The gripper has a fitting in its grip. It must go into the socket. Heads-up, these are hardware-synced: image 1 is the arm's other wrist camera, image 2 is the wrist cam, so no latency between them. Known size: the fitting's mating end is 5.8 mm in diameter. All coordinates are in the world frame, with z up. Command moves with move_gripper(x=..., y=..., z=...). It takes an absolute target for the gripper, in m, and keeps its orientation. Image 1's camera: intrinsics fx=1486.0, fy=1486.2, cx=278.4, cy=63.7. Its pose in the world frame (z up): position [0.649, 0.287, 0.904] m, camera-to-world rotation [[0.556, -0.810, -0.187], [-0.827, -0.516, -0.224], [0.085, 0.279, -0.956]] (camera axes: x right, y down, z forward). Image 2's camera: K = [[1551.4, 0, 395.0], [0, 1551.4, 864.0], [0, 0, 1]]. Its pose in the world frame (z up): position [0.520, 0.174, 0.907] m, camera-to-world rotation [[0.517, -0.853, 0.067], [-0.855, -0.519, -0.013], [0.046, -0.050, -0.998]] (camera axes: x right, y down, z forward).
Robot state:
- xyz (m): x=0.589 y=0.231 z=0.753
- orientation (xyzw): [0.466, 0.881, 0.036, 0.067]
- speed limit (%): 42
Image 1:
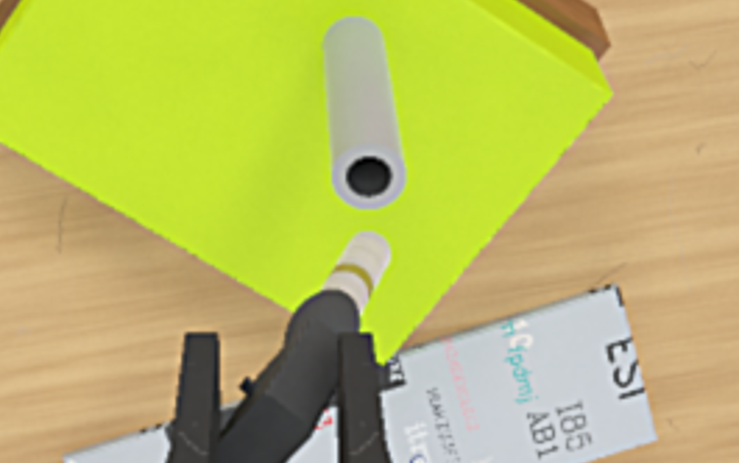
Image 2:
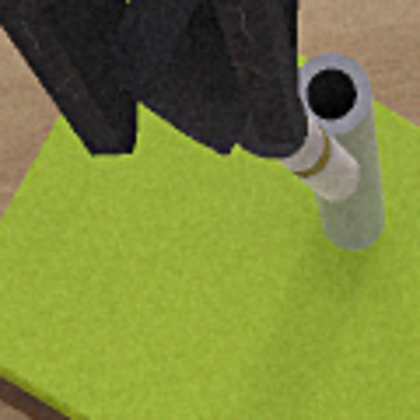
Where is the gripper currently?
x=0.589 y=0.231 z=0.753
